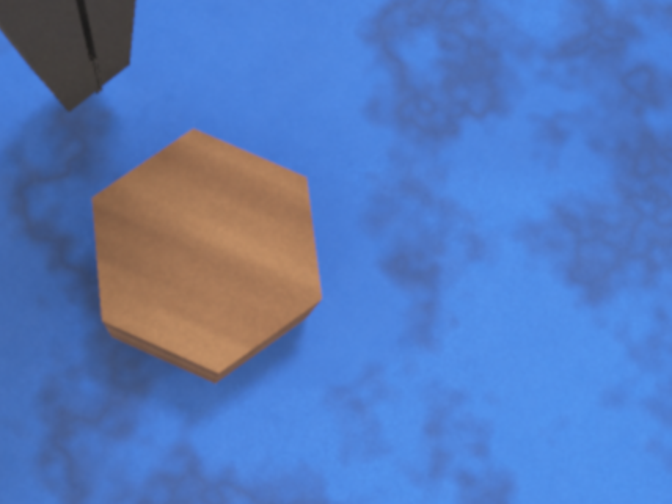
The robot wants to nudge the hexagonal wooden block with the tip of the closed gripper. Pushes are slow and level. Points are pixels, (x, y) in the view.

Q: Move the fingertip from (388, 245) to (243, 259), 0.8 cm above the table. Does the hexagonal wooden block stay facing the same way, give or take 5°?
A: Yes
